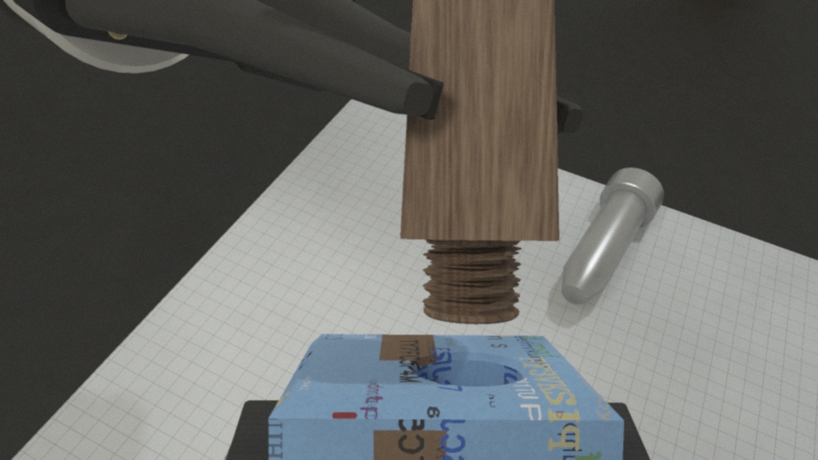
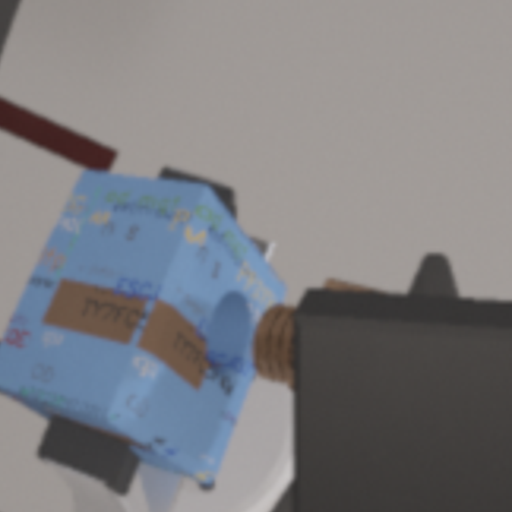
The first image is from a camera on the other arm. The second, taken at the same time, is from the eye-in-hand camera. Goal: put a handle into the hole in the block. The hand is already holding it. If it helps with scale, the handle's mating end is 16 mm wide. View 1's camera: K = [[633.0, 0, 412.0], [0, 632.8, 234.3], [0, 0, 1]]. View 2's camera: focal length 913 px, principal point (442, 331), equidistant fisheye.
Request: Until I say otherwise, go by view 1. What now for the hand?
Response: It's lined up and straight, so guide it straight in.
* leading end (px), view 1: (470, 314)
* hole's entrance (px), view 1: (469, 367)
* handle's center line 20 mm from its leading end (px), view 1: (473, 190)
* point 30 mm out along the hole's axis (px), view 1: (473, 182)
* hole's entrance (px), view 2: (233, 332)
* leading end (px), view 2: (270, 341)
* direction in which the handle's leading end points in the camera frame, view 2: [-0.93, -0.18, 0.31]
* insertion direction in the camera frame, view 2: [-0.93, -0.18, 0.31]
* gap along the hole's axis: 8.8 mm
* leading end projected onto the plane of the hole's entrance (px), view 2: (233, 333)
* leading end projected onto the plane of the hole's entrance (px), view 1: (469, 368)
